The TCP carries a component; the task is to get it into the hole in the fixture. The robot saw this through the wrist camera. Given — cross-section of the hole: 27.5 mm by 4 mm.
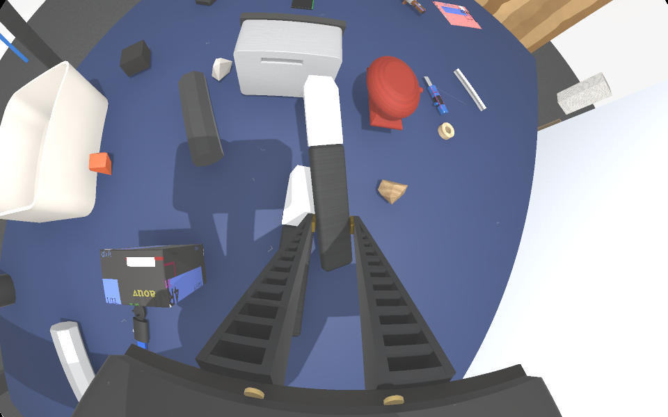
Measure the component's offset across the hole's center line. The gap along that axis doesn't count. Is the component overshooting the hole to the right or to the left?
right
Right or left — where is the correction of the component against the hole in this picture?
Left
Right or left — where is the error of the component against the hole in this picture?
Right
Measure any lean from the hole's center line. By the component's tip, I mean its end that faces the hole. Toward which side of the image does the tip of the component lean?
Left
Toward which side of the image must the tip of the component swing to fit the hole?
Right
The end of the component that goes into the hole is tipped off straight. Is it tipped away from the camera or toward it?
toward
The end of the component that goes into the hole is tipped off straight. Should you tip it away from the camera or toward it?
away
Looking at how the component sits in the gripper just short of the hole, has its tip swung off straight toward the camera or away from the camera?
Its tip has swung 19° toward the camera.
